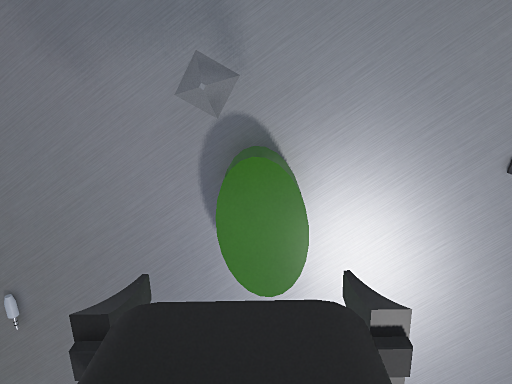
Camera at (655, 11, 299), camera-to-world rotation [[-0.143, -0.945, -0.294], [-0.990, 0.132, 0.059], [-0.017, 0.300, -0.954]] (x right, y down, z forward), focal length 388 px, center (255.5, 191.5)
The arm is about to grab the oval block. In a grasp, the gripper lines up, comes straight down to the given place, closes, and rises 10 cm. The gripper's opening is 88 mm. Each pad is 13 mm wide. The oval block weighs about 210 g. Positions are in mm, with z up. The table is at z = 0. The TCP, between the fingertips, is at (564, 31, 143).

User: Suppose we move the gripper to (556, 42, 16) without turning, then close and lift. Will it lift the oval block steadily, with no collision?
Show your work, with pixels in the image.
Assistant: Open fingertips: (184, 210) and (297, 207)
Their height above the table: 16 mm
Way in: a finger hits the oval block at (303, 211).
Answer: No.

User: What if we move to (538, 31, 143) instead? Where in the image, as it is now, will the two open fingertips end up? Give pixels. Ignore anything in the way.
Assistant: (162, 333) and (346, 331)

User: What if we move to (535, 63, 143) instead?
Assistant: (99, 345) and (281, 343)

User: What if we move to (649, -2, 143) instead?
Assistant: (183, 84) and (411, 77)

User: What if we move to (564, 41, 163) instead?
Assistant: (114, 315) and (329, 311)
